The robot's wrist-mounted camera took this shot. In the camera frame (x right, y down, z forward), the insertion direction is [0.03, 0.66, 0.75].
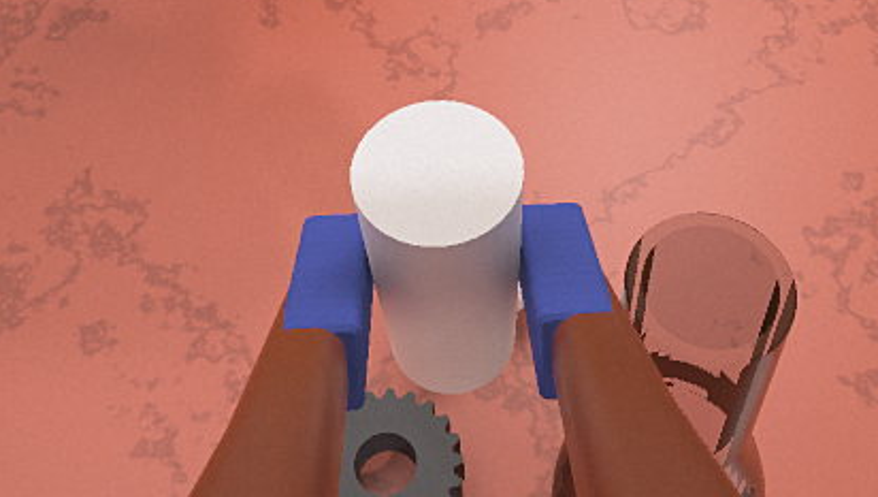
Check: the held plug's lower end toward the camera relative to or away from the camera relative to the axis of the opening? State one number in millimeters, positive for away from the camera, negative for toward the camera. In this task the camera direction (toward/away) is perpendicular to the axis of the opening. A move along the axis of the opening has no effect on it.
-12.3
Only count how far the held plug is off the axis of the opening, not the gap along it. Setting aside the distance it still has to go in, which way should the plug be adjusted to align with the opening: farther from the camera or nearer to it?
Farther
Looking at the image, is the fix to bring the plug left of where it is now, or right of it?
The fix is to bring it right.
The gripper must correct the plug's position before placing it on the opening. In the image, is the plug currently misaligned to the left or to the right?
To the left
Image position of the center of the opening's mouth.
x=710, y=285
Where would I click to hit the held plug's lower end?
x=452, y=334
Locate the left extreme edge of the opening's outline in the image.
x=641, y=276
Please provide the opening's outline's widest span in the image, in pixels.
142 px
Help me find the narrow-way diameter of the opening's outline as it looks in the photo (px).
120 px
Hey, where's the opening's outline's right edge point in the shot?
x=780, y=294
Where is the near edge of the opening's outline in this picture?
x=708, y=349
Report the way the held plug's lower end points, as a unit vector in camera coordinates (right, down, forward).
[0.04, 0.67, 0.74]
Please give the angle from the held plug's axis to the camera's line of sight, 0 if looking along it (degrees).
27°
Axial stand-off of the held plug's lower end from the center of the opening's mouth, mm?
1.3 mm
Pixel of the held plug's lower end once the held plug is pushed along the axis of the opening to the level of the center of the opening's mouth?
x=452, y=338
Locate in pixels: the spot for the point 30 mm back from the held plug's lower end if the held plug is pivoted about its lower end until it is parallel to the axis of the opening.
x=444, y=209
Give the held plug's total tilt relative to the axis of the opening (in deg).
1°
